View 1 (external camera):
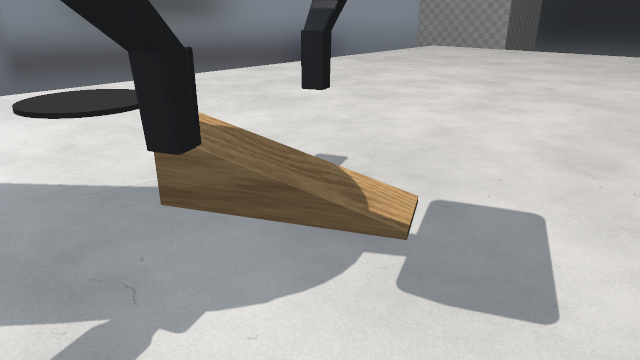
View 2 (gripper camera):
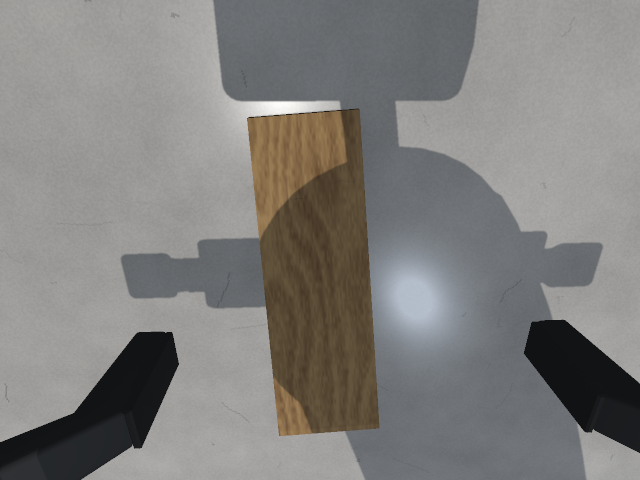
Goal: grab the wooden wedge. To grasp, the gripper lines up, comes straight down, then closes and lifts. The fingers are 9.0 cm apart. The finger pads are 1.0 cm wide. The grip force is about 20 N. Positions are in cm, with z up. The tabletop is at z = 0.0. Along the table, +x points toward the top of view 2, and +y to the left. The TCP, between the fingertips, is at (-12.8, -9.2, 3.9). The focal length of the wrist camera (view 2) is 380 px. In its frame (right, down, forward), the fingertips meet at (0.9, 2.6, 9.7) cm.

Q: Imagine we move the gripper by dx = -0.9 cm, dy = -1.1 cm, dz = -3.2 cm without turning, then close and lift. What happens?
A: It's held firmly, and lifts cleanly.

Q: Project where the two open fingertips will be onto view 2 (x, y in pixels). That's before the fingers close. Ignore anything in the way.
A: (243, 306) and (504, 298)
